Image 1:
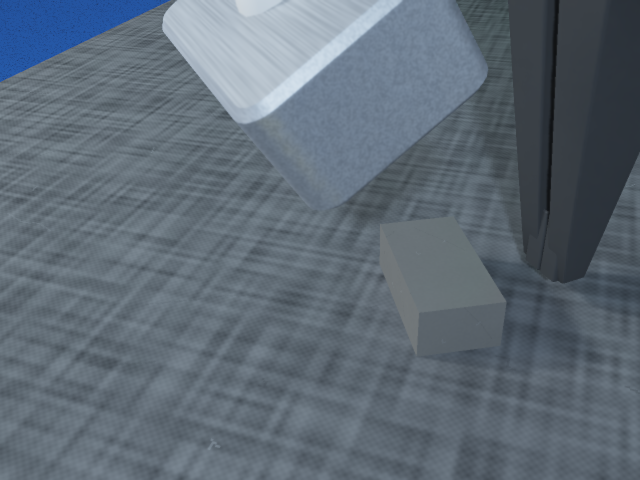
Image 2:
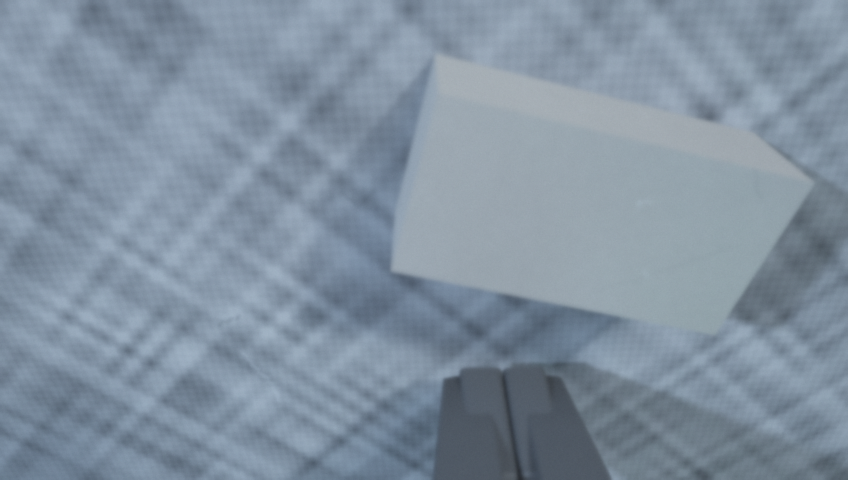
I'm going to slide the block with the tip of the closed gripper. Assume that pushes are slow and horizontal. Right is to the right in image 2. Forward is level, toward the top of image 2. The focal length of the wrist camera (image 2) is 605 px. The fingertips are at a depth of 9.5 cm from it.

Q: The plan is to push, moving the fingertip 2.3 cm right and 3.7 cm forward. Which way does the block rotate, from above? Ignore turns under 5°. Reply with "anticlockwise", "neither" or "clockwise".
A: anticlockwise

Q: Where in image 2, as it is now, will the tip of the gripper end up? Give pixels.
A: [704, 173]

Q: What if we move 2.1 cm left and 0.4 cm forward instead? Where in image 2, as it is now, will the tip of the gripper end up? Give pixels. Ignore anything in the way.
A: [363, 368]
